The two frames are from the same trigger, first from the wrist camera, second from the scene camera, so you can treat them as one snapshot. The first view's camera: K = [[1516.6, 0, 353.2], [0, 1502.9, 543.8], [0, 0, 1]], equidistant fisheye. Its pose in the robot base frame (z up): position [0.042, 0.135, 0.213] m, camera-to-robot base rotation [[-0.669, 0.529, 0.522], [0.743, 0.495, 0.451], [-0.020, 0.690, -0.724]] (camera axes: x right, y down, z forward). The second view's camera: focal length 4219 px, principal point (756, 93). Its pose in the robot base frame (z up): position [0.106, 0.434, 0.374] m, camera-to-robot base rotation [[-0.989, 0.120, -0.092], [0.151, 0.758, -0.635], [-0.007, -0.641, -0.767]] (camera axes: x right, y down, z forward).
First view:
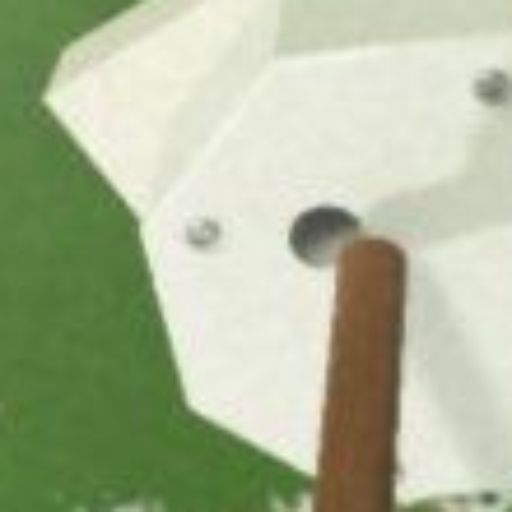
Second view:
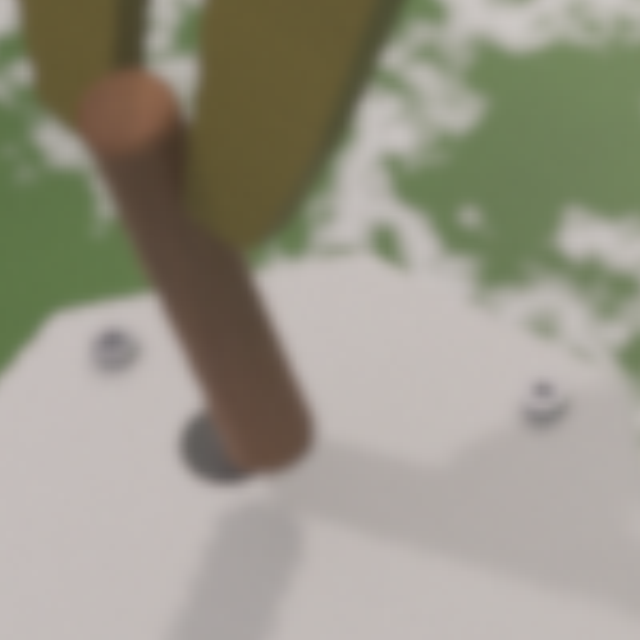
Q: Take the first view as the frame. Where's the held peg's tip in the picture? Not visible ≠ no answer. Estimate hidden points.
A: (373, 259)

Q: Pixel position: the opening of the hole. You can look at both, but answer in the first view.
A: (327, 238)

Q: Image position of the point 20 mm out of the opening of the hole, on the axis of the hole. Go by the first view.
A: (321, 328)

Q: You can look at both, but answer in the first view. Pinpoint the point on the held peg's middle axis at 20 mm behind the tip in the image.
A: (364, 372)

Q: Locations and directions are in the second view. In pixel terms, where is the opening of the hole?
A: (230, 442)

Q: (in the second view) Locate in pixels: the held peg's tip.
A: (273, 438)

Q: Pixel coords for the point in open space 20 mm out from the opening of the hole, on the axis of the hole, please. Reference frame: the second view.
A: (207, 314)

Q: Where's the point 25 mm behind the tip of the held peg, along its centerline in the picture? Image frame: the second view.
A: (209, 295)

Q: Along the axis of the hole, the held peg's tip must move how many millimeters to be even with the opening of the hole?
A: 5.5 mm

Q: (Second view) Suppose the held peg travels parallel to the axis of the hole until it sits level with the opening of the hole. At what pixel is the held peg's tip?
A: (278, 472)

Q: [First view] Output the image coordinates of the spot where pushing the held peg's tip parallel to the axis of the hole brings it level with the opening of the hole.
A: (373, 236)

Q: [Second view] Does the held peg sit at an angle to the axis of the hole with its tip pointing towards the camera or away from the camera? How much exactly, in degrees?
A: 3 degrees away

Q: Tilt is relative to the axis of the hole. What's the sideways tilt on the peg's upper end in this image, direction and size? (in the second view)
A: Left, 8°

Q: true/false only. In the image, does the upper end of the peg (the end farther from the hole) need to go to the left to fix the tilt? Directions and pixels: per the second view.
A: false

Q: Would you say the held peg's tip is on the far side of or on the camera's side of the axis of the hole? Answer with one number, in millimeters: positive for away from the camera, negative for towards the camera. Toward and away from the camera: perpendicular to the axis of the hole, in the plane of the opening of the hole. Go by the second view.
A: -4.3

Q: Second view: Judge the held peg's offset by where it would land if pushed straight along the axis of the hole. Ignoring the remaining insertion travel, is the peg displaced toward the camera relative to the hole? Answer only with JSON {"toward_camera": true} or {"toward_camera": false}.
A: {"toward_camera": true}

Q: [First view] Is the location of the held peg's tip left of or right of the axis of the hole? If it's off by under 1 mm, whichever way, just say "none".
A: Right

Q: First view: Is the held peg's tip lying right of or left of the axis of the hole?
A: Right
